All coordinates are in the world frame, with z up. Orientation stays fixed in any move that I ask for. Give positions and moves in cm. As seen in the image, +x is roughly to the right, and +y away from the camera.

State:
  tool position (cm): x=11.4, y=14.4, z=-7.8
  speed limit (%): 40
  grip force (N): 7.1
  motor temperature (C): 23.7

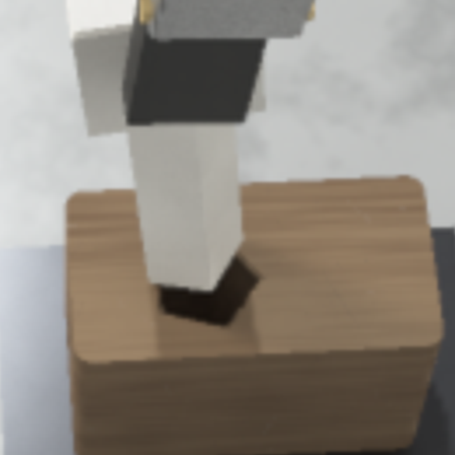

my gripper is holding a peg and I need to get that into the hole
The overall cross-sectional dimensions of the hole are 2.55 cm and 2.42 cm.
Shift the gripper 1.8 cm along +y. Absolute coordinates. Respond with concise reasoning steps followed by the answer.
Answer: Now at x=11.4, y=14.4, z=-7.8
Move by x=0.0, y=1.8, z=0.0
x: 11.4 + 0.0 = 11.4
y: 14.4 + 1.8 = 16.2
z: -7.8 + 0.0 = -7.8
So: x=11.4, y=16.2, z=-7.8

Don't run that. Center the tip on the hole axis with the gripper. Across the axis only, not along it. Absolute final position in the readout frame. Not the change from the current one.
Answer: x=11.8, y=13.9, z=-7.8

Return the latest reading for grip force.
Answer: 7.1 N
